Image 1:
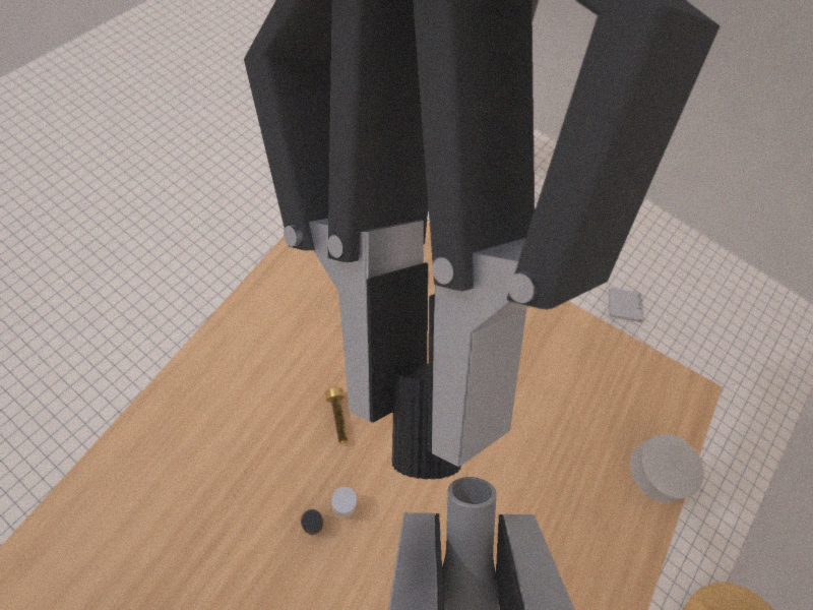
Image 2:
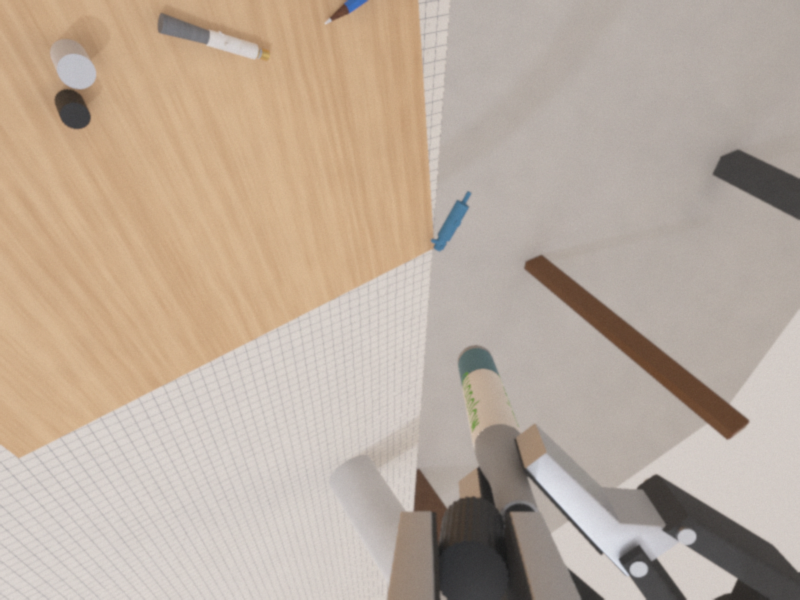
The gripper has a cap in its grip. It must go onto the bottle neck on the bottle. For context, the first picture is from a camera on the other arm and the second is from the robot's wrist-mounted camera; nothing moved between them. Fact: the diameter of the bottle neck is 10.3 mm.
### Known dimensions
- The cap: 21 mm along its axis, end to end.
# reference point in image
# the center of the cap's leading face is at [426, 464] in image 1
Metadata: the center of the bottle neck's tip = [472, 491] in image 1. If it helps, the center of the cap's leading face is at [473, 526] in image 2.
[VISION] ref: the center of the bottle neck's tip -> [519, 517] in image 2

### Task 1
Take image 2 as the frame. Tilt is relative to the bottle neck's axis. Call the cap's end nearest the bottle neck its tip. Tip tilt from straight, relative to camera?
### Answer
10.8° away from the camera.
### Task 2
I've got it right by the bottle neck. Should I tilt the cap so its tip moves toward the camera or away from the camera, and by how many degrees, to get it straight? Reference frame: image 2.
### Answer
Tip toward the camera, 10.8°
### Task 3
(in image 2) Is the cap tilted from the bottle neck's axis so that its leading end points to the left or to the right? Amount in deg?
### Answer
Right, 4.6°
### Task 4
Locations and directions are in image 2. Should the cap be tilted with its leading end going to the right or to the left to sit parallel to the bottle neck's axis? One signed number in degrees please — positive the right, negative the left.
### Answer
-4.6
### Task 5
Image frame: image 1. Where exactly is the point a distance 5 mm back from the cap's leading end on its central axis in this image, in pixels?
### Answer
[427, 442]
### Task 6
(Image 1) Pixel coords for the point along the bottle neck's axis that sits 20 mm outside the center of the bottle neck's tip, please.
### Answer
[475, 406]
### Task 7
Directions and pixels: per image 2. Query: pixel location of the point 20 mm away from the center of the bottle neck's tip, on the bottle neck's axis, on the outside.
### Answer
[536, 577]
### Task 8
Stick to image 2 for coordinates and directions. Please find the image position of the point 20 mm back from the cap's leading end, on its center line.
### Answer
[471, 572]
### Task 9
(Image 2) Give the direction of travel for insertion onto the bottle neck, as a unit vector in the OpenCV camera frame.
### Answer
[0.03, -0.25, 0.97]
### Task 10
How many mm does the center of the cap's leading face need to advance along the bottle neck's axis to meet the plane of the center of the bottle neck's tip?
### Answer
2 mm
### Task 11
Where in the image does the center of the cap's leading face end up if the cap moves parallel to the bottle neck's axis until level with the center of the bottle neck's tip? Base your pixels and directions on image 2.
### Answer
[472, 521]
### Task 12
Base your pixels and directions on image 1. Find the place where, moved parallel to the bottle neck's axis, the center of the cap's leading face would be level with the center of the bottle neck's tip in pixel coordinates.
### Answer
[426, 471]
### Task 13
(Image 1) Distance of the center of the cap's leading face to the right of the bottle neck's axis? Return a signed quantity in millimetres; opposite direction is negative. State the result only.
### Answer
-10
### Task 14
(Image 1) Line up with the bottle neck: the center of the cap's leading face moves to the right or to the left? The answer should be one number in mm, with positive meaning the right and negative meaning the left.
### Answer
10
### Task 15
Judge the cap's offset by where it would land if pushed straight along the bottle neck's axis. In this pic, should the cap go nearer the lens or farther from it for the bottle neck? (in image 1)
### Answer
Nearer
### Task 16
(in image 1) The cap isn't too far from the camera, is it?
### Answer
Yes, it is.
